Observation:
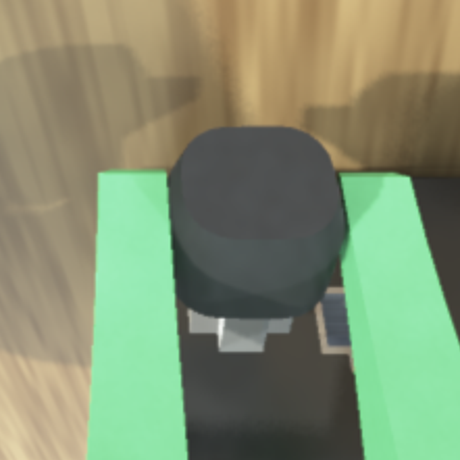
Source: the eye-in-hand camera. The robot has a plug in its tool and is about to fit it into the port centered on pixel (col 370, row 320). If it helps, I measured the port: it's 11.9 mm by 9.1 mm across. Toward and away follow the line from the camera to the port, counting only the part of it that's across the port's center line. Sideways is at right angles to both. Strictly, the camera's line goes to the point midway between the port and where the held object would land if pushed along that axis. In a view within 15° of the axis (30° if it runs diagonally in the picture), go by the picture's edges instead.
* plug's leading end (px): [236, 306]
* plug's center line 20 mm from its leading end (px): [248, 237]
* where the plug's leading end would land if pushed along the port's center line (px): [227, 335]
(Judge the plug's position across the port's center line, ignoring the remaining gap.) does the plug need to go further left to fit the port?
no
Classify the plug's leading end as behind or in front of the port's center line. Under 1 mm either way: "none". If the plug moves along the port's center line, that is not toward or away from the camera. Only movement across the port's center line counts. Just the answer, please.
in front
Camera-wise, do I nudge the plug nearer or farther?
farther
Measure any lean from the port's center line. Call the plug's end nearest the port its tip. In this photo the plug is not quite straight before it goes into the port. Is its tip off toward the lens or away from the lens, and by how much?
Away from the lens, 2°
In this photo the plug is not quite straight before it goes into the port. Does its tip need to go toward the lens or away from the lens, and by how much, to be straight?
Toward the lens, 2°
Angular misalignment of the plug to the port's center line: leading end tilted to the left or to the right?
right
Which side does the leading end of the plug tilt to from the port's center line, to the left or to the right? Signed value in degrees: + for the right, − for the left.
2
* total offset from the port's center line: 18.4 mm
